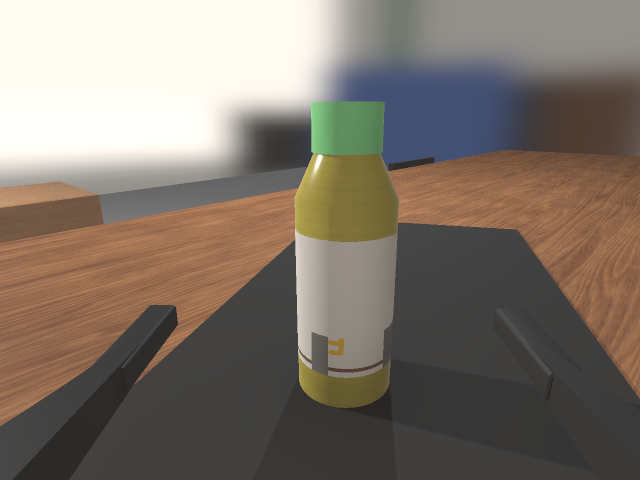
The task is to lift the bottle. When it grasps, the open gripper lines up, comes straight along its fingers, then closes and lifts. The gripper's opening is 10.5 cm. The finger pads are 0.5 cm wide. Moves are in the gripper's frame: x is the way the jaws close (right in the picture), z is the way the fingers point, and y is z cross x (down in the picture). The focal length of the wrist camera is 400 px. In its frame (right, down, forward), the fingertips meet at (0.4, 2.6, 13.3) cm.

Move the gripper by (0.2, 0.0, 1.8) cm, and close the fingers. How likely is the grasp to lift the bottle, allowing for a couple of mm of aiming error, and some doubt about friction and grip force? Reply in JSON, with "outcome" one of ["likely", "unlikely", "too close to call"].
{"outcome": "unlikely"}

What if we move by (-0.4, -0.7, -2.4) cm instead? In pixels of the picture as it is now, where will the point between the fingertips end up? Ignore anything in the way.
(318, 336)

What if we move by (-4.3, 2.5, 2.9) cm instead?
(232, 336)

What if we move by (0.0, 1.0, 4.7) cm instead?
(333, 287)

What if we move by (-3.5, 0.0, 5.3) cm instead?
(258, 260)
